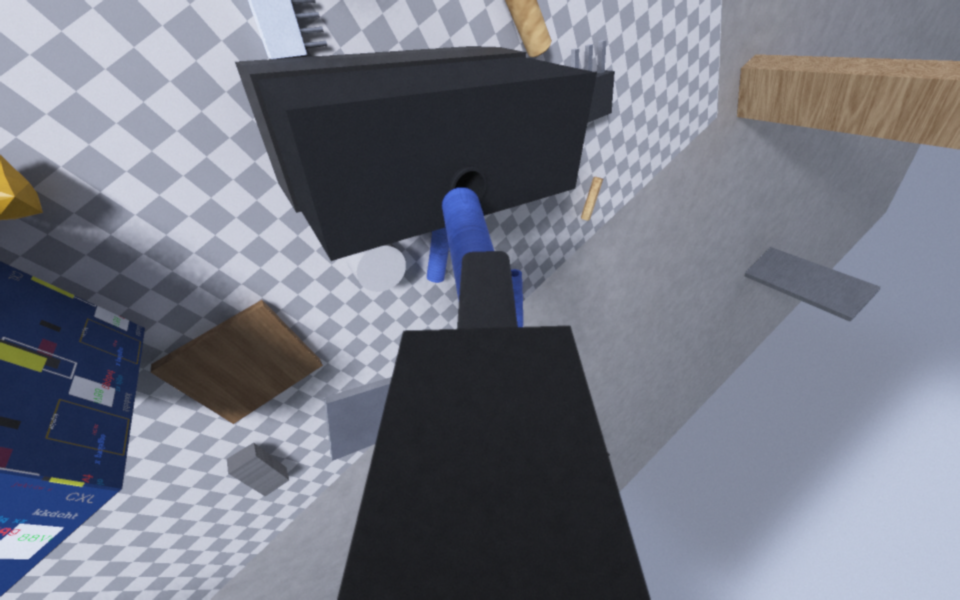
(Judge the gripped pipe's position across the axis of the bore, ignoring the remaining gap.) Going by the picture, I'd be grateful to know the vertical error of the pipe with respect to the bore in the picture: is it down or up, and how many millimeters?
Down, 6.4 mm
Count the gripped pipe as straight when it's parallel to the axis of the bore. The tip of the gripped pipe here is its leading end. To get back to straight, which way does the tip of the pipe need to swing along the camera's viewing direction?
Toward the camera
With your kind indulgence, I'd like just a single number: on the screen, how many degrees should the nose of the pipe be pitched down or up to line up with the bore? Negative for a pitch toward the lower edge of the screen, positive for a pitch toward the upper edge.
-19.3°
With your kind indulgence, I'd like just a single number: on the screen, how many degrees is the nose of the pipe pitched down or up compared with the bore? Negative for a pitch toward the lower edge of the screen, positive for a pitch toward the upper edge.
+19.3°
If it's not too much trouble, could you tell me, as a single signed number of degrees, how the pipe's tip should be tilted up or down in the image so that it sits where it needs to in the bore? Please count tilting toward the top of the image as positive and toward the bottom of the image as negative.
-19.3°
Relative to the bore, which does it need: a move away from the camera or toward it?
away
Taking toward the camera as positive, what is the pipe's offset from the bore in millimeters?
7.8 mm
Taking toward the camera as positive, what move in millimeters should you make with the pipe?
-7.8 mm
